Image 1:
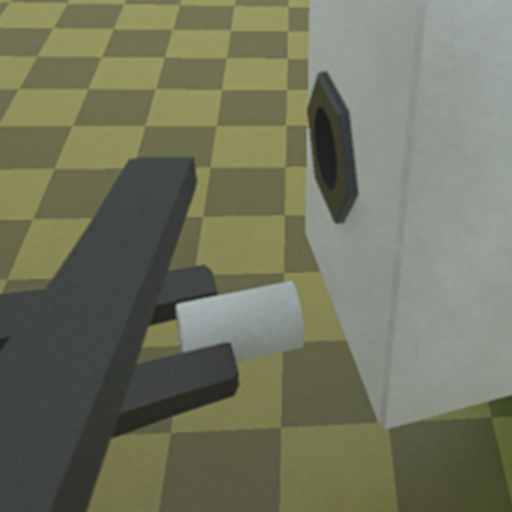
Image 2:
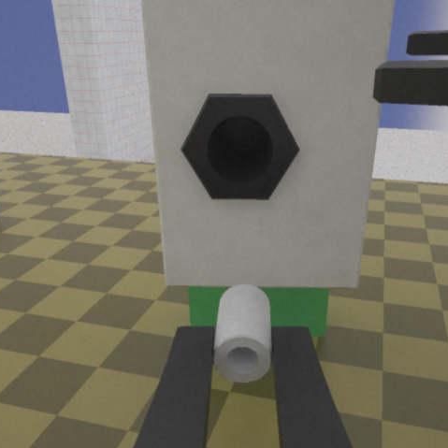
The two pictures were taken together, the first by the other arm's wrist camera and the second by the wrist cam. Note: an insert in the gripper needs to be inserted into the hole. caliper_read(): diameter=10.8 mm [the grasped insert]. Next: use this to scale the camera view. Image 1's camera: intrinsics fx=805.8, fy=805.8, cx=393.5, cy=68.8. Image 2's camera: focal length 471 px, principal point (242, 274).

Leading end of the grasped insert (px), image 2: (244, 306)
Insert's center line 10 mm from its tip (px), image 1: (235, 327)
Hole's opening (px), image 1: (325, 148)
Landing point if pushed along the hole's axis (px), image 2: (244, 295)
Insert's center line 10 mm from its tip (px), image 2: (243, 332)
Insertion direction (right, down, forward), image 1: [0.94, -0.11, 0.33]
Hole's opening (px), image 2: (239, 150)
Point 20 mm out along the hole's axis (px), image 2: (236, 179)
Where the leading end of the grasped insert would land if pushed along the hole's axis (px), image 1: (321, 308)
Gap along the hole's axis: 4.4 mm
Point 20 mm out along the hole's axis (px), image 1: (188, 169)
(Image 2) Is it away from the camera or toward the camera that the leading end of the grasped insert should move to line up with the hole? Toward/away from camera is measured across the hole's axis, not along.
Toward
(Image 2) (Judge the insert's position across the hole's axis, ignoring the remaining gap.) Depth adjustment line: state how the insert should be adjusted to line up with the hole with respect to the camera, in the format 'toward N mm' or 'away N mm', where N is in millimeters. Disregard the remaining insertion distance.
toward 32.1 mm
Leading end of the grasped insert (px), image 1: (295, 314)
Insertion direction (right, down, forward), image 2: [0.02, -0.46, 0.89]
